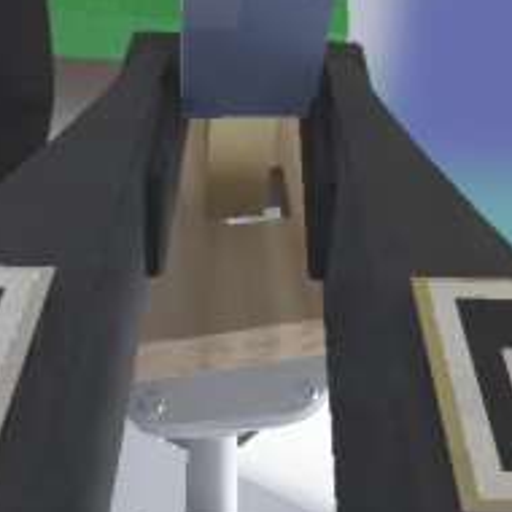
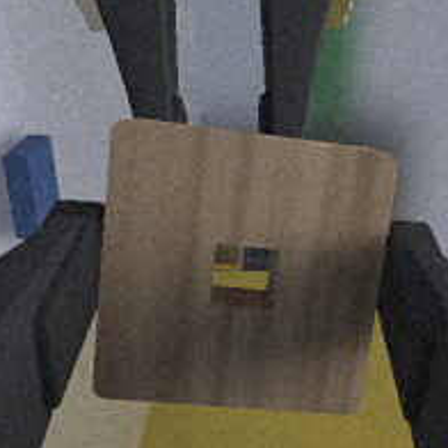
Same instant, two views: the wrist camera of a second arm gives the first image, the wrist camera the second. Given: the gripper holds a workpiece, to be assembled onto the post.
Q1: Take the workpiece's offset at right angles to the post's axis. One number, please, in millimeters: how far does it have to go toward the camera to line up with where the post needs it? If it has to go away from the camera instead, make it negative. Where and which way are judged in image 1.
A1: +2 mm

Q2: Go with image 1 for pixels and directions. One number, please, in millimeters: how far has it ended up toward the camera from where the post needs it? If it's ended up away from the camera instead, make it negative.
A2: -2 mm

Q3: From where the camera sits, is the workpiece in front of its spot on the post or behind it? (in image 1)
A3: behind

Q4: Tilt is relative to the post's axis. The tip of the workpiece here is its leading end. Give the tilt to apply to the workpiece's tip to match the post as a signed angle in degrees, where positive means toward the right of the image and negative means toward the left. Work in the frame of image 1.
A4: +3°

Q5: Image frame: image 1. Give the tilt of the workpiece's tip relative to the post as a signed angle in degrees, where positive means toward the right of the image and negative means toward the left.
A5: -3°

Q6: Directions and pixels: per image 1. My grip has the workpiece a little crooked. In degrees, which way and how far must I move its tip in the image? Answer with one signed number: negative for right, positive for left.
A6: -3°

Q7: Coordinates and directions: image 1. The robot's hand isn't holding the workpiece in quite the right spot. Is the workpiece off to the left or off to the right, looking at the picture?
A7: It's off to the right.

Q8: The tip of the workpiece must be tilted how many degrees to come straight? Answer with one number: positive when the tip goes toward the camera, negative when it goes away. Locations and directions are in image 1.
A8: -2°

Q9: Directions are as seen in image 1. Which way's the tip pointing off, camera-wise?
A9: Toward the camera.
